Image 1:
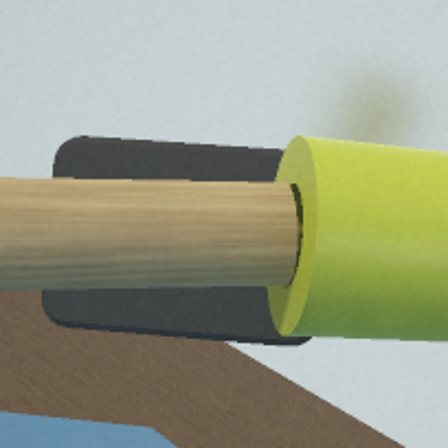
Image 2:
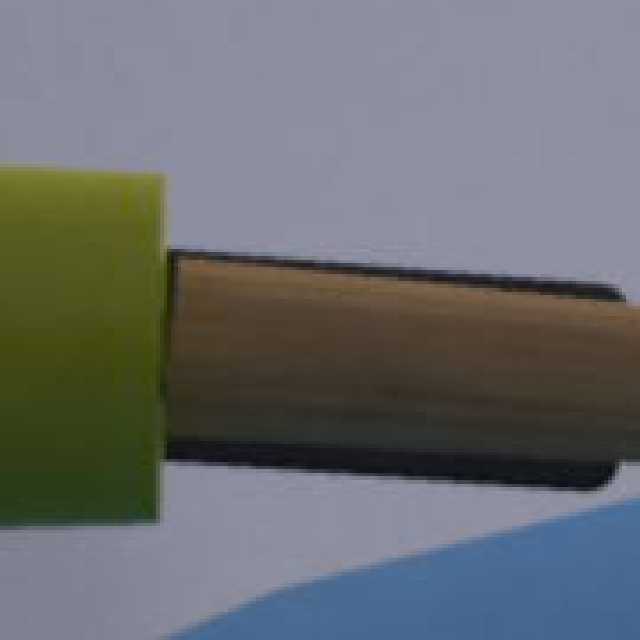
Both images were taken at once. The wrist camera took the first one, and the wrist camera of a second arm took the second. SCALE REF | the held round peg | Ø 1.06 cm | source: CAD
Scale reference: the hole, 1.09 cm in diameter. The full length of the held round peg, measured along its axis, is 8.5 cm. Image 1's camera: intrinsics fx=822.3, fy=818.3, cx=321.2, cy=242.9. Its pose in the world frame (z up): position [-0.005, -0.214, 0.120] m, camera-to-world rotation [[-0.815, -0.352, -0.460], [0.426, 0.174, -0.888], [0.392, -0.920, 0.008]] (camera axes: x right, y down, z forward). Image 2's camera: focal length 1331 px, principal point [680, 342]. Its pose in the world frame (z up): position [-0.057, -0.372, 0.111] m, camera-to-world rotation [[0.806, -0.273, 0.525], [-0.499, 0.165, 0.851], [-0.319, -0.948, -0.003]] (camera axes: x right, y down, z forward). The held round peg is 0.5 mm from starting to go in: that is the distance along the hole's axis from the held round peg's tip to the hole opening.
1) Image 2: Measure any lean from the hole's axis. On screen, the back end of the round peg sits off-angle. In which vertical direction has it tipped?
Down
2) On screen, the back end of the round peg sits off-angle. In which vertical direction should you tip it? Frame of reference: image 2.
Up
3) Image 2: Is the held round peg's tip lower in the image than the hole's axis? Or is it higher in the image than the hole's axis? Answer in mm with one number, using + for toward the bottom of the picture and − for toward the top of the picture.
0
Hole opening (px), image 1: [289, 235]
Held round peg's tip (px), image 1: [284, 234]
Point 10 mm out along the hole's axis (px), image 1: [191, 228]
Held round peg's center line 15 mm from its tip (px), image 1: [134, 234]
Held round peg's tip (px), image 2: [170, 346]
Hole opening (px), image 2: [162, 348]
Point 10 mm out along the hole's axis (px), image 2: [336, 350]
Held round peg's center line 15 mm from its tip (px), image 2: [425, 367]
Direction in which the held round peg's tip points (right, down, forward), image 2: [-0.93, -0.09, -0.35]
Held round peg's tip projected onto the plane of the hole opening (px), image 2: [162, 346]
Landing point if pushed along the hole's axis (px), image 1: [289, 234]
